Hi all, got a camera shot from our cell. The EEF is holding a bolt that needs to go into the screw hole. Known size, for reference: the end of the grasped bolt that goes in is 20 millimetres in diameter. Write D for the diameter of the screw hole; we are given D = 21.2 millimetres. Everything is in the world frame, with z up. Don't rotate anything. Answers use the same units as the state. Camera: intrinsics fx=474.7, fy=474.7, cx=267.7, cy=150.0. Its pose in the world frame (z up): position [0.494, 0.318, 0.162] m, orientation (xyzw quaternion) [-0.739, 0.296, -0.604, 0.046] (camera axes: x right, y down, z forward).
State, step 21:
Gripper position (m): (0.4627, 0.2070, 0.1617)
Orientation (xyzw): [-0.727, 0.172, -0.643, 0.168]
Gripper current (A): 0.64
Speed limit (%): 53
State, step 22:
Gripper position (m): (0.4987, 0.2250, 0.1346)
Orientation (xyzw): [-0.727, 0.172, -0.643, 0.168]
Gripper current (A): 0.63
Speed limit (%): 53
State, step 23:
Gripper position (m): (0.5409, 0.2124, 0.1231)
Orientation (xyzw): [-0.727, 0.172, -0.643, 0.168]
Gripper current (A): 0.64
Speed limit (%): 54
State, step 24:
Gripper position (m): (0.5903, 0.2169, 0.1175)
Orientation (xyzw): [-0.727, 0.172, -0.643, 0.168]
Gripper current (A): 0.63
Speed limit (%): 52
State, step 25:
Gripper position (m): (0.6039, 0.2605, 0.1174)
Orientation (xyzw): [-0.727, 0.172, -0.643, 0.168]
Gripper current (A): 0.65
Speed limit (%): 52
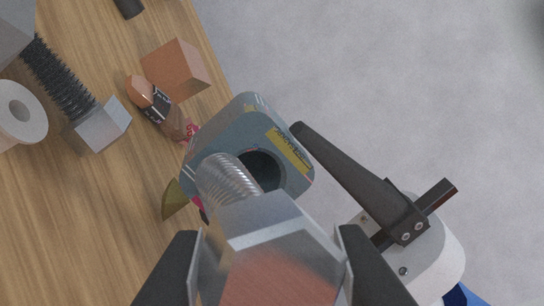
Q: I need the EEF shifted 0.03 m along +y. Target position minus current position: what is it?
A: (0.0000, 0.0300, 0.0000)
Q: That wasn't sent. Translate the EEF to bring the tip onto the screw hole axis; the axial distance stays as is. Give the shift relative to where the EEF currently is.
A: (0.0022, -0.0085, 0.0102)
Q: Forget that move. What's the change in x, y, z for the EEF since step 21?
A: (0.1412, 0.0535, -0.0443)
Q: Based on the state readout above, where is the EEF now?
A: (0.6039, 0.2605, 0.1174)
